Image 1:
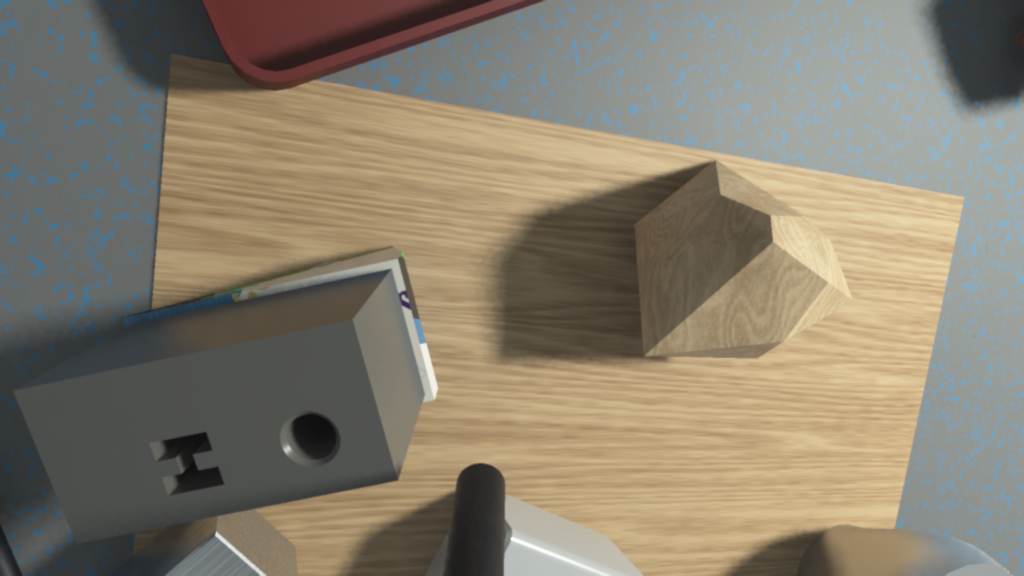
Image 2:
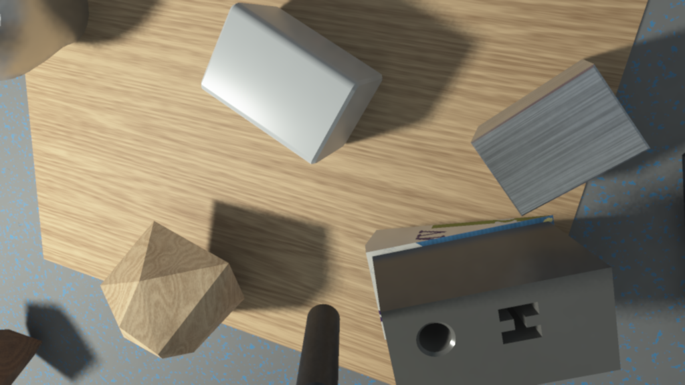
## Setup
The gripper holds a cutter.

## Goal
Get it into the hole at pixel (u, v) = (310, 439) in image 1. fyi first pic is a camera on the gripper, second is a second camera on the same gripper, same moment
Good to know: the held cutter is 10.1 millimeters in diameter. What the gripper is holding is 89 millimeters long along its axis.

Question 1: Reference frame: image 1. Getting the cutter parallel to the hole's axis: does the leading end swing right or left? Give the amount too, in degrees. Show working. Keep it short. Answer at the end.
Leading end at (481, 482)
20 mm back along its center line: (476, 539)
If it were straight, that would be at (476, 539)
The difference has a component of 0.5 px right
At about 5.51 px/mm, that's 0.5 / 5.51 = 0.1 mm
Its rear end leans asin(0.1 / 20) = 0° that way
=> 0°
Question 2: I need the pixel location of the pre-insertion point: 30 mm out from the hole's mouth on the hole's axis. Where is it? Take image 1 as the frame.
(260, 519)
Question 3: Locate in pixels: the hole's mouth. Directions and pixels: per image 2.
(435, 339)
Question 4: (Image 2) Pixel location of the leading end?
(323, 317)
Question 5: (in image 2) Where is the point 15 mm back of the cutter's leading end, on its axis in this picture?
(321, 343)
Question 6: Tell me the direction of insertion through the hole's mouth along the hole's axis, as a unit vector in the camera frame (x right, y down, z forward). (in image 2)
[0.01, -0.24, 0.97]
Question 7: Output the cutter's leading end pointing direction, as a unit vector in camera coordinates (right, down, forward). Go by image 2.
[0.01, -0.24, 0.97]
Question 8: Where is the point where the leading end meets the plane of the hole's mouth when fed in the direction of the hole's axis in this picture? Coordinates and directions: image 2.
(323, 314)
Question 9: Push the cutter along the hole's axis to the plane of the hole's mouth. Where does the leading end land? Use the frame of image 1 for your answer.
(481, 477)
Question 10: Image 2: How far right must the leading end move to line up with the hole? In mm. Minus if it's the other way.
33.8
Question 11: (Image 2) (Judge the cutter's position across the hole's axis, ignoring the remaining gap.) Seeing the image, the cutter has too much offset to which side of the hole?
The left
